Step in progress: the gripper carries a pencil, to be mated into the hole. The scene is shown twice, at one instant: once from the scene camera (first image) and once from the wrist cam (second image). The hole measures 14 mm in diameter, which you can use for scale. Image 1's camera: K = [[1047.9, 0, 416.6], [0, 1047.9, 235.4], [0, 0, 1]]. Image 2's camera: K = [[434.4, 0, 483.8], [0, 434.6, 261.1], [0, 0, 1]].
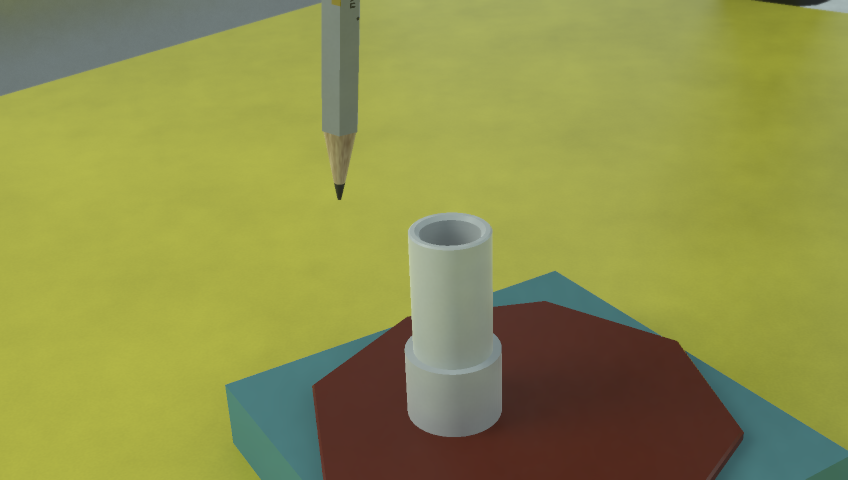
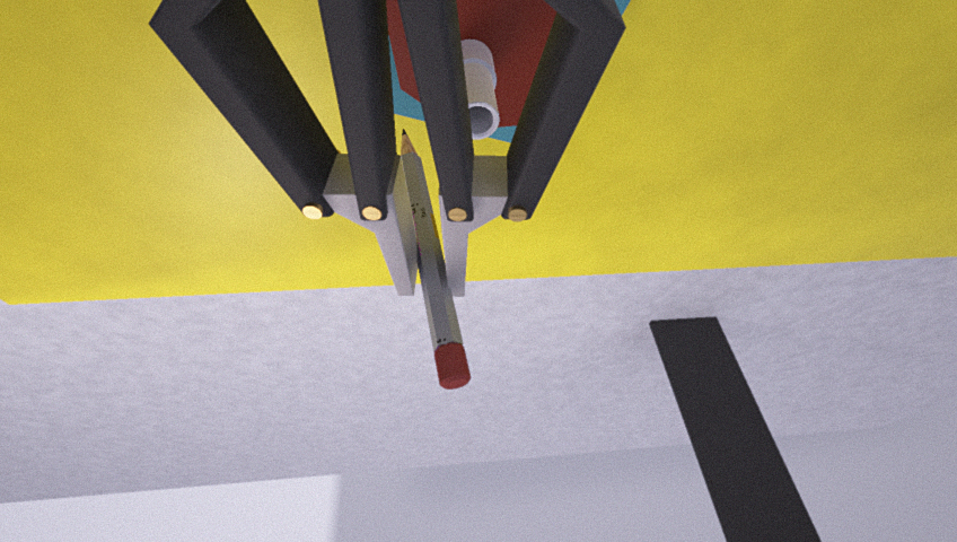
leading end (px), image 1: [339, 199]
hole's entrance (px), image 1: [450, 229]
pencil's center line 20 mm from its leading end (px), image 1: [340, 124]
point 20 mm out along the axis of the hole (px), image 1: [447, 145]
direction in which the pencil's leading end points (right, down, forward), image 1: [-0.05, 0.83, 0.55]
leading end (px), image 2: [403, 129]
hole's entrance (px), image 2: [477, 121]
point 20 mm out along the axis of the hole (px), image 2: [481, 152]
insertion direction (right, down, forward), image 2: [-0.09, -0.80, 0.60]
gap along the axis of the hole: 0 mm
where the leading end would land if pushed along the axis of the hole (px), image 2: [403, 129]
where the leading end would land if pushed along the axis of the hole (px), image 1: [339, 200]
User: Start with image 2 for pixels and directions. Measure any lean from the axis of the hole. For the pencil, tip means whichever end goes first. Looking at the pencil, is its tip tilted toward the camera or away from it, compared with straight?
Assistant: toward
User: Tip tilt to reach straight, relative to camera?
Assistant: 2° away from the camera.
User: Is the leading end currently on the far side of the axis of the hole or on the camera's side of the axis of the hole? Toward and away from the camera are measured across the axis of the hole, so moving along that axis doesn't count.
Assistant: far side
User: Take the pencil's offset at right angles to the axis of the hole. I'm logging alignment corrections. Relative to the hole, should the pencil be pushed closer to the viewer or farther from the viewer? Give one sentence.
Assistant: It should be pushed closer to the viewer.
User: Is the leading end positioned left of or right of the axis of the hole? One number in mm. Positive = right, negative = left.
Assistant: -31
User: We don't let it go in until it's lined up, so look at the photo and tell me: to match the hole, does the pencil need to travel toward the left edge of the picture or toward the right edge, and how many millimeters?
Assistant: Toward the right edge, 31 mm
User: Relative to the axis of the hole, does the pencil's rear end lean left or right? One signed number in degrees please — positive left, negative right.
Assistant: -9
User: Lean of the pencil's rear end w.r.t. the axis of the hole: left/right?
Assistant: right
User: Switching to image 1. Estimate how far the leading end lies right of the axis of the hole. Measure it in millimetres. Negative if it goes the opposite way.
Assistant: -25
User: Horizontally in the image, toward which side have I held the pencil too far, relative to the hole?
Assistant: The left.
